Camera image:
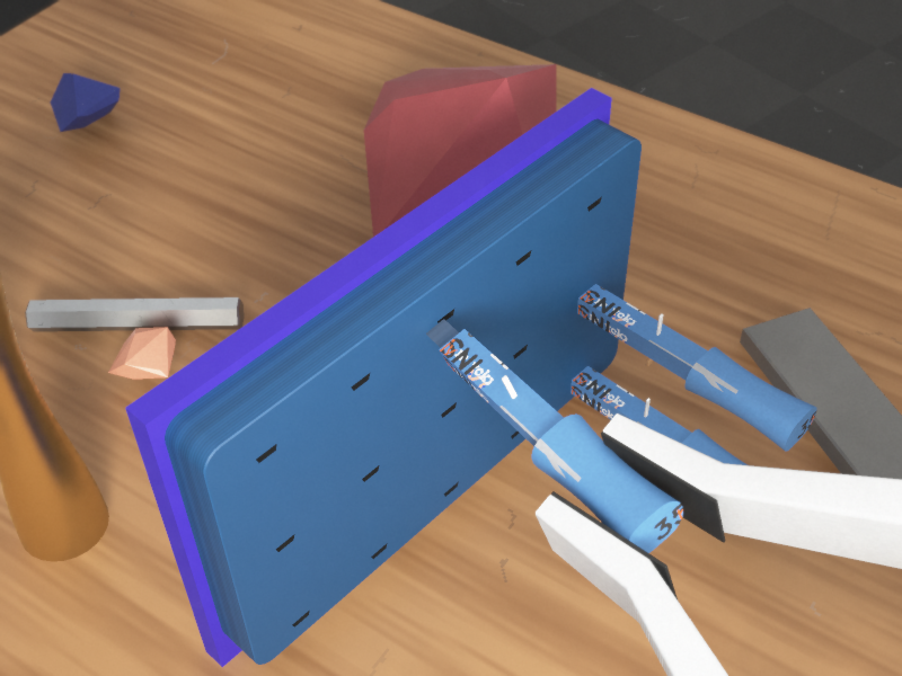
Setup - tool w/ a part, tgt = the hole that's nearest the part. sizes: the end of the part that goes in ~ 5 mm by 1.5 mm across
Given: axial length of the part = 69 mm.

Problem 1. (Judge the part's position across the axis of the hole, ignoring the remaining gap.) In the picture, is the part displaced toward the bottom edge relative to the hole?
Yes
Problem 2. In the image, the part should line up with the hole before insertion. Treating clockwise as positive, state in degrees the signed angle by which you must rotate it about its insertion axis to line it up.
+17°
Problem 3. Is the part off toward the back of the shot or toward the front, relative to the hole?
Toward the front
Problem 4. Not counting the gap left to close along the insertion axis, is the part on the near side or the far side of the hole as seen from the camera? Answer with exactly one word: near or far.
near
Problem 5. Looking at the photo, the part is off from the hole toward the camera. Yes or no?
Yes
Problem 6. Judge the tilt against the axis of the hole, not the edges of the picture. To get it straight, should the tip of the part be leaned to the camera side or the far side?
Lean it 13° to the camera side.
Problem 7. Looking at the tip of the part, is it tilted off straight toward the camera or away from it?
Away
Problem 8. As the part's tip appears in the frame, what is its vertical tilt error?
Tip tilted up
